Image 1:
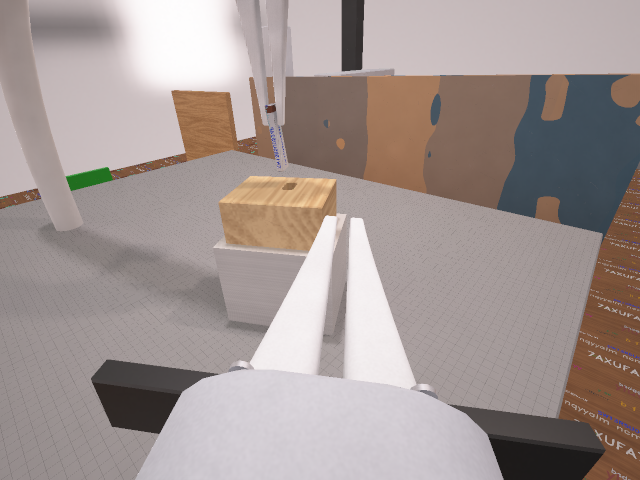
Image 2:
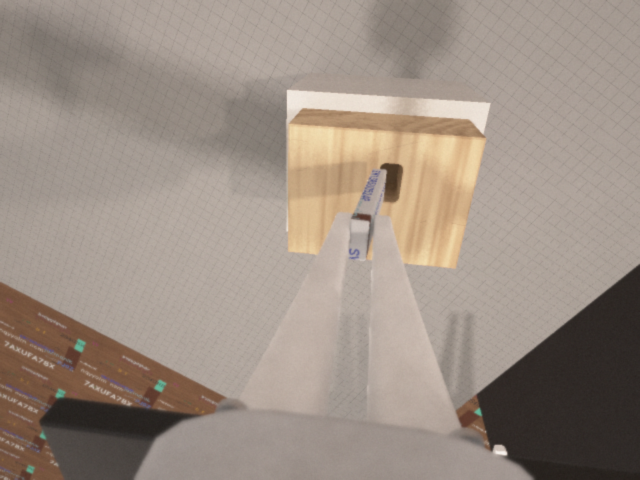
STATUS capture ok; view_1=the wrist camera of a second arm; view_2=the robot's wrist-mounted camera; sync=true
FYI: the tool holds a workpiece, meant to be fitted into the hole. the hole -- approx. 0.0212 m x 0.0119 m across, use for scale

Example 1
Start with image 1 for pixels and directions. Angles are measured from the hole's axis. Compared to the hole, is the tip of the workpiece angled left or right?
Right.
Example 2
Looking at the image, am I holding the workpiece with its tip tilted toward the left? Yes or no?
No
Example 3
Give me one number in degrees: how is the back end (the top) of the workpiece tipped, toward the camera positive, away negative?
-2°
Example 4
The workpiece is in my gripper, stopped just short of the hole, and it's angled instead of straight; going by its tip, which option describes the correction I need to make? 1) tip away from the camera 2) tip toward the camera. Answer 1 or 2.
1
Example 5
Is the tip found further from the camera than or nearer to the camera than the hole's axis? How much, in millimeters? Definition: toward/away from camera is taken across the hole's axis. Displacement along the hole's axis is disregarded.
6 mm further
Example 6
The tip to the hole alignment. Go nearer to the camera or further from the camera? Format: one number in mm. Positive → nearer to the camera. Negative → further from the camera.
6
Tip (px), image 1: (283, 169)
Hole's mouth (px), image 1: (289, 185)
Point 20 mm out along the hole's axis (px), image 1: (287, 166)
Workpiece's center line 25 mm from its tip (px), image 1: (278, 143)
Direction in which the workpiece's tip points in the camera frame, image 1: [0.15, 0.88, 0.45]
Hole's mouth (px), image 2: (389, 183)
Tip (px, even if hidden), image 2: (378, 184)
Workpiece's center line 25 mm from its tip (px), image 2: (371, 204)
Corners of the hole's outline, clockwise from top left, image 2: (380, 162), (404, 164), (398, 203), (376, 201)
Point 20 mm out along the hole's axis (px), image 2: (390, 198)
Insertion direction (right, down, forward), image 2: [0.13, -0.47, 0.88]
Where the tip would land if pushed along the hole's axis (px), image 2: (378, 174)
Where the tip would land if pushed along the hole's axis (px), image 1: (284, 184)
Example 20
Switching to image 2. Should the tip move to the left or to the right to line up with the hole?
Right
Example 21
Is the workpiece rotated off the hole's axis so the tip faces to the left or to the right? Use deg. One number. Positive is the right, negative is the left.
7
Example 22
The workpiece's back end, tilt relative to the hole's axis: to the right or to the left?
Left
